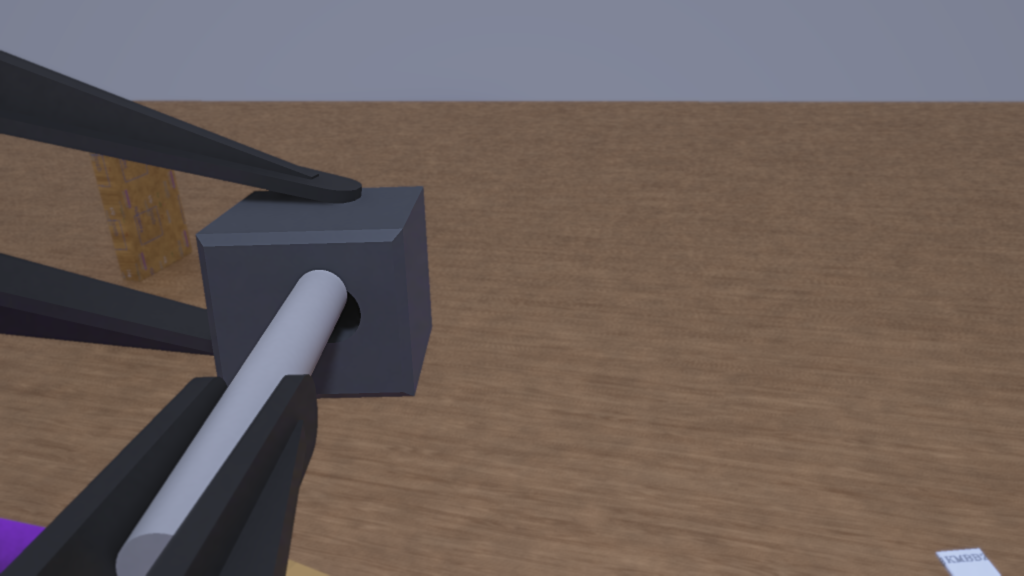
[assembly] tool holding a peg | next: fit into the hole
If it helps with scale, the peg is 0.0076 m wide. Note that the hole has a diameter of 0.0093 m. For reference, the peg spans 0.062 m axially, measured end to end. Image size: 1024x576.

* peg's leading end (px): (321, 294)
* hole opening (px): (329, 314)
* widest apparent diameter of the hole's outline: 63 px
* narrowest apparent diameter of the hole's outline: 57 px
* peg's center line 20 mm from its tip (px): (288, 351)
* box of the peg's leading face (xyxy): [295, 270, 346, 317]
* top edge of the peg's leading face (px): (319, 269)
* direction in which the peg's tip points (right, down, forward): [0.00, -0.36, 0.93]
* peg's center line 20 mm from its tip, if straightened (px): (287, 345)
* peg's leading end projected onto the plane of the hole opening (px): (321, 293)

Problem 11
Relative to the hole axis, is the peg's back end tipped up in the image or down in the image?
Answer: down

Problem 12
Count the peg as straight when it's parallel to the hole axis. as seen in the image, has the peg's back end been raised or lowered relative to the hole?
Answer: it's been lowered.

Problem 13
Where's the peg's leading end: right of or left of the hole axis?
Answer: left

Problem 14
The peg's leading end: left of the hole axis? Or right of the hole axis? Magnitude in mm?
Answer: 1.0 mm left

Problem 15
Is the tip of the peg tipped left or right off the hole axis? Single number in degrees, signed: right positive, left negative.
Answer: -0.2

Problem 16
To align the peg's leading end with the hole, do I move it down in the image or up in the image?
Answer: down
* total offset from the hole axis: 3.4 mm
